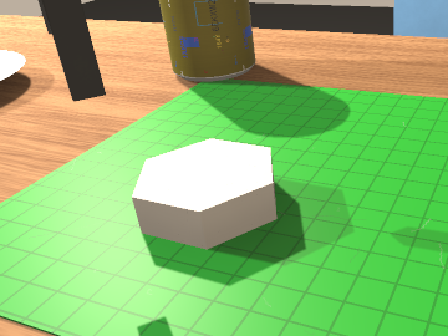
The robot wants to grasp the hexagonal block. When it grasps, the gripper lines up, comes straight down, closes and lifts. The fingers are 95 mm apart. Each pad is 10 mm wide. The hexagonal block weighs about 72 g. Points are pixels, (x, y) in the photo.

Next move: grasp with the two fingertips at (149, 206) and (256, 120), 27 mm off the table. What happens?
The fingers miss it, and close on air.
